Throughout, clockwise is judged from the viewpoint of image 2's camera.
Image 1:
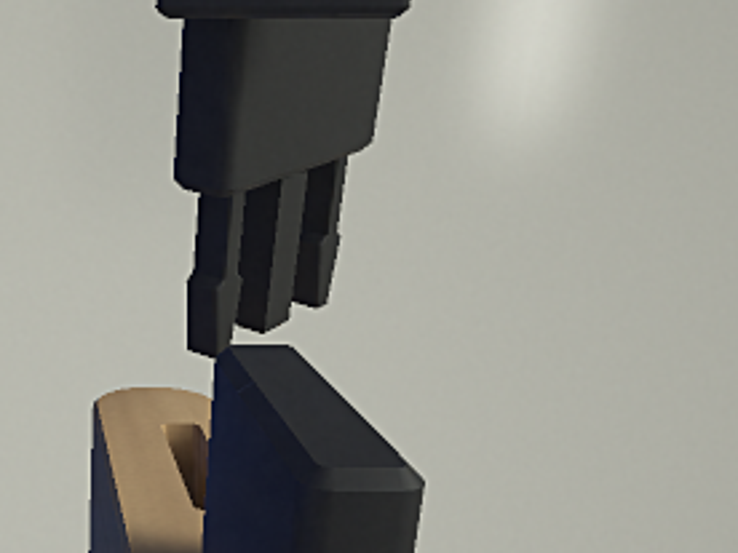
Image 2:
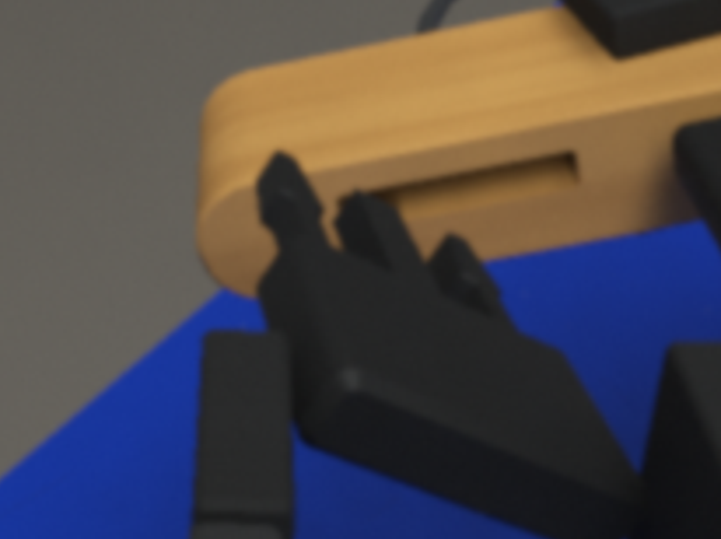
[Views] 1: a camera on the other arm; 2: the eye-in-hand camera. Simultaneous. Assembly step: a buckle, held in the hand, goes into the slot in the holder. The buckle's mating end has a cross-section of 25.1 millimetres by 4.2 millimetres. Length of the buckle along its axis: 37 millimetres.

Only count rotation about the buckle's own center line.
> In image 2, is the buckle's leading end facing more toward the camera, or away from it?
Away

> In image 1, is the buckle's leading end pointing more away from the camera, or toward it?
Away

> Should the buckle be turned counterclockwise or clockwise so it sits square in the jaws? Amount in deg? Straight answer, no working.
30 degrees counterclockwise
